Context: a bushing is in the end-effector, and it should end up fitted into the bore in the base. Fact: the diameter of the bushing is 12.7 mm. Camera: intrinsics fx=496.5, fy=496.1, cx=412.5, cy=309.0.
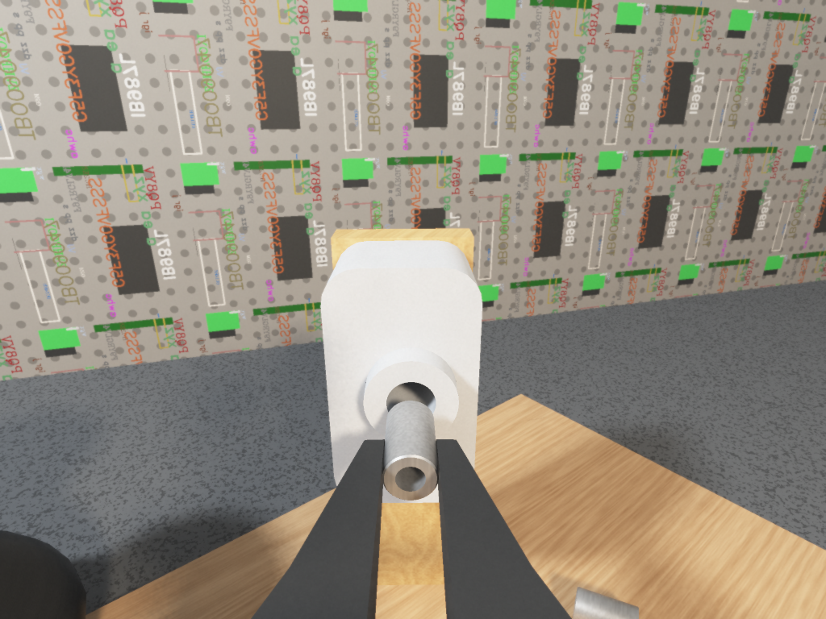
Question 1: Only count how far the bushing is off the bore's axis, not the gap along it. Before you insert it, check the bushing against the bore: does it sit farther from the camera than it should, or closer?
Farther

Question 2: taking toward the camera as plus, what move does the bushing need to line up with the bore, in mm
+2.3 mm
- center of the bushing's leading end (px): (410, 421)
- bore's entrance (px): (411, 403)
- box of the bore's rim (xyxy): [386, 382, 435, 424]
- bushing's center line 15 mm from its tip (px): (410, 457)
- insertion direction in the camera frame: [-0.01, -0.36, 0.93]
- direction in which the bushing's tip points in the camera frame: [-0.01, -0.36, 0.93]
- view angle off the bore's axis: 32.1°
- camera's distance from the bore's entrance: 13.8 cm
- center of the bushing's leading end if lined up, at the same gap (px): (411, 413)
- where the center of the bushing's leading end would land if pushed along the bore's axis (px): (410, 411)
